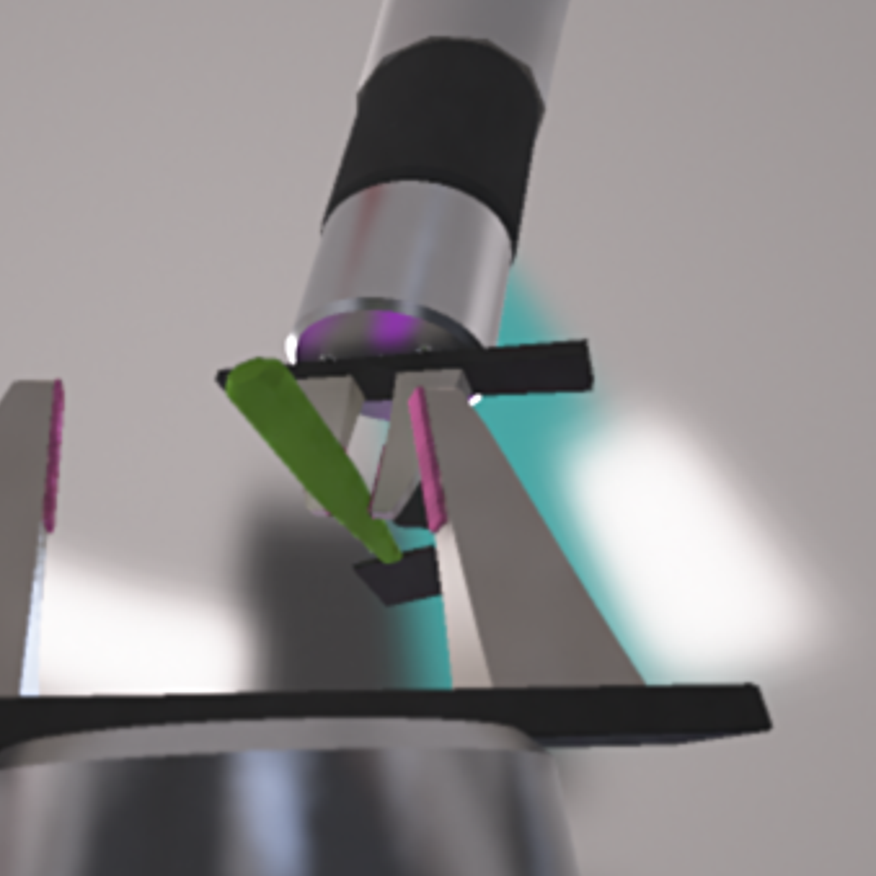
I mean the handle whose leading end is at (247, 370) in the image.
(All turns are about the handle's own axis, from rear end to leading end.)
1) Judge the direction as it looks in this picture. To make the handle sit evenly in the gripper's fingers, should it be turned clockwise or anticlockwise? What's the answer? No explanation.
clockwise
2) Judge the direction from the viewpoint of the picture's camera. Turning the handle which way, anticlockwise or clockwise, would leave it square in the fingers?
clockwise
